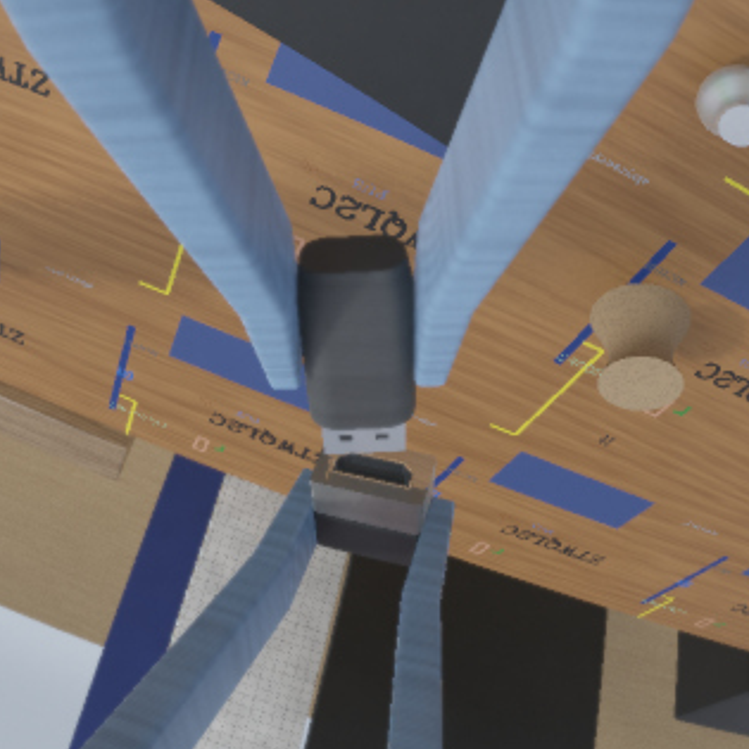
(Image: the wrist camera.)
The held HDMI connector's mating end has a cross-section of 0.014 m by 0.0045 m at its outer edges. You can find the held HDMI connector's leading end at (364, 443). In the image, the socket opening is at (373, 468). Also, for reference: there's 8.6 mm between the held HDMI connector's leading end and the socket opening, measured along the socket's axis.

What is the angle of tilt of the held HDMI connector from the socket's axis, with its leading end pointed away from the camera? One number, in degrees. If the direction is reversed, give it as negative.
-3.8
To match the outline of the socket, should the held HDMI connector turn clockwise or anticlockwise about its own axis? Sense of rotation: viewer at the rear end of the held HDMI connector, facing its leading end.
clockwise
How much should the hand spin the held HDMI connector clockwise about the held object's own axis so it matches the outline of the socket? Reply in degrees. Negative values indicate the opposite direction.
17.1
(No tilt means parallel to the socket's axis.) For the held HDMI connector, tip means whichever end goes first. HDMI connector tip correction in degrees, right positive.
-1.8
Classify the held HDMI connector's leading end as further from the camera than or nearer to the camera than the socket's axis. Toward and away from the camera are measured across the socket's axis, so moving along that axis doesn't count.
nearer
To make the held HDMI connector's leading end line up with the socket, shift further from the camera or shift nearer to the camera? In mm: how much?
1.0 mm further
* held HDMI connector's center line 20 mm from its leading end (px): (359, 360)
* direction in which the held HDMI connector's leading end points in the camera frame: [0.04, 0.75, 0.66]
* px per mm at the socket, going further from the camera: 4.4
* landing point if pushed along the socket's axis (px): (365, 472)
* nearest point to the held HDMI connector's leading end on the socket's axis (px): (373, 439)
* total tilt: 4.2°
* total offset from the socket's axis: 1.8 mm
